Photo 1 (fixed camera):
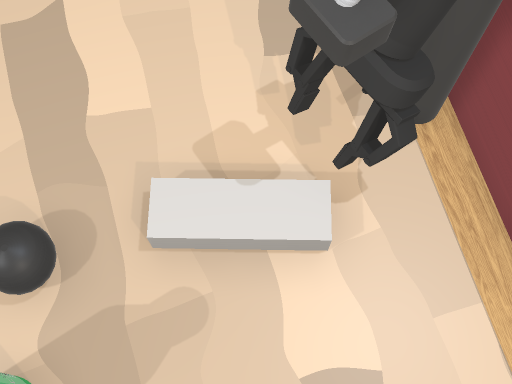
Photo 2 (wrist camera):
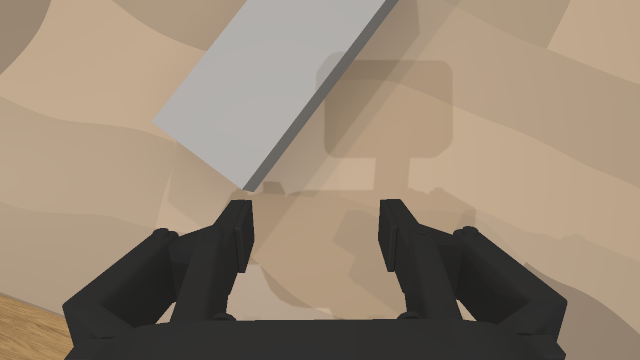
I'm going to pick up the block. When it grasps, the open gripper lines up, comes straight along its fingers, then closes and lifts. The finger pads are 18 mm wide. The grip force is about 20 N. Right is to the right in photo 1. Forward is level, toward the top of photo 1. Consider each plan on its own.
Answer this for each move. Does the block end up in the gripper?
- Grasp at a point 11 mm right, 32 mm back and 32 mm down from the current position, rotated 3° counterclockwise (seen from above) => No.
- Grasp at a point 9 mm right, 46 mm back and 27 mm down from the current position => No.
